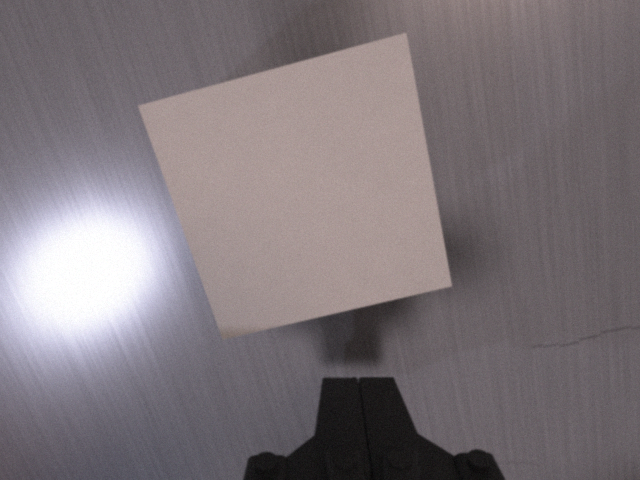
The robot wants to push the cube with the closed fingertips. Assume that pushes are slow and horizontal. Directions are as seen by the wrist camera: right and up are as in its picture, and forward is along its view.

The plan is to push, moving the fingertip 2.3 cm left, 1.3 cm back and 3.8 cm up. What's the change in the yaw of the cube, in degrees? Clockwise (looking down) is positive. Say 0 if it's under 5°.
14
